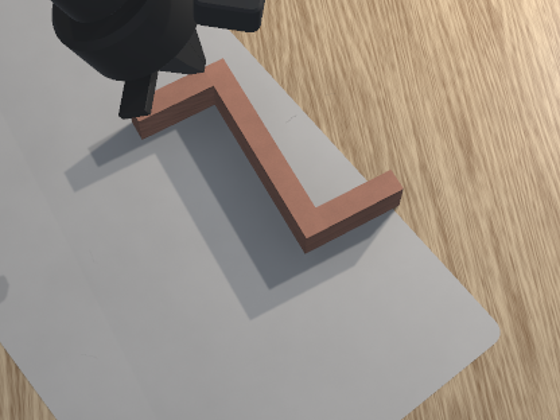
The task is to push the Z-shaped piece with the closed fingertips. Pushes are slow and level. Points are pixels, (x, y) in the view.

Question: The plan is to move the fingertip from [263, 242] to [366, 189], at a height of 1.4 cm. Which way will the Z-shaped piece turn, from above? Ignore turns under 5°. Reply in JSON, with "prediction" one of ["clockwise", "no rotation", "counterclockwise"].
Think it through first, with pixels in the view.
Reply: In the view, it goes mostly right.
The center of mass is at [263, 154].
The push's line passes below the center of mass.
Pushing right, below the center of mass, turns it counterclockwise.
Answer: {"prediction": "counterclockwise"}
